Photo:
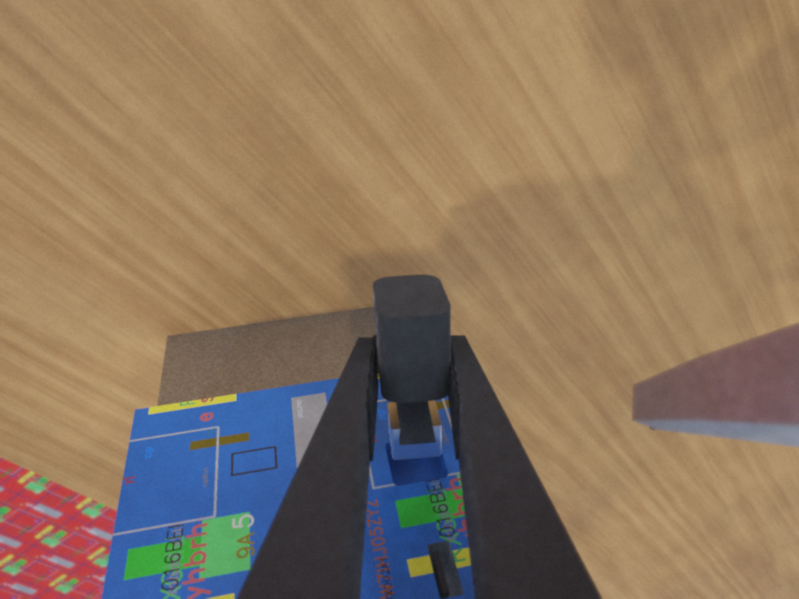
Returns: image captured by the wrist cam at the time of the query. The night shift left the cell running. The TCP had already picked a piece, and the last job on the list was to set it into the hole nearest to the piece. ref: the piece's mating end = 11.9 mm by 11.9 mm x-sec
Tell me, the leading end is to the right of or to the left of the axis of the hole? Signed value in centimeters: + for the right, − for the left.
-0.03

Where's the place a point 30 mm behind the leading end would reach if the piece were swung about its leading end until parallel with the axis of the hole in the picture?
(412, 353)

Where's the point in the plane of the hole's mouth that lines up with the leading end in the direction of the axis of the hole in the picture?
(414, 453)

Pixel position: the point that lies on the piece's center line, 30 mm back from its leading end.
(411, 334)

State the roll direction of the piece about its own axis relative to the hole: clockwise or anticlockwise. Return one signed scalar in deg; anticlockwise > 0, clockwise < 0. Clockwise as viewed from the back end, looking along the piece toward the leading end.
-5

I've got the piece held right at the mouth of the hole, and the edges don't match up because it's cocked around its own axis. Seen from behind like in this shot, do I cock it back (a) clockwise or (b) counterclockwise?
b

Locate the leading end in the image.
(414, 444)

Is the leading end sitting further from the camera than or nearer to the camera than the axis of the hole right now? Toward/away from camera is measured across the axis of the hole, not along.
further

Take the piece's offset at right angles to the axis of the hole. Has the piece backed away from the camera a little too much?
Yes

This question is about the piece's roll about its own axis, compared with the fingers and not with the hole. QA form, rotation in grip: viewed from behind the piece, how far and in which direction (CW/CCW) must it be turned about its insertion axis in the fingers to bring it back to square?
6° CW

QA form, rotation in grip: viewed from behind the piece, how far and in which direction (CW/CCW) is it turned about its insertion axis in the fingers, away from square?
6° CCW

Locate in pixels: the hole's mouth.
(416, 459)

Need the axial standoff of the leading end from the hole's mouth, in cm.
0.34 cm

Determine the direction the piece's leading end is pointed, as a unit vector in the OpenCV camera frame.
[0.03, 0.92, 0.39]

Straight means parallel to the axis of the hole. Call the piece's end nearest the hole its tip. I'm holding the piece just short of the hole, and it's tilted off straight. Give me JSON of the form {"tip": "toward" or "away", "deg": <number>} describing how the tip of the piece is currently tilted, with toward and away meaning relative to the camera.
{"tip": "toward", "deg": 15}

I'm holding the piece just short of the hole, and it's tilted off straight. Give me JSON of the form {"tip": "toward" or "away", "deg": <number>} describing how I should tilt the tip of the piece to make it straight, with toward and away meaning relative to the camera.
{"tip": "away", "deg": 15}
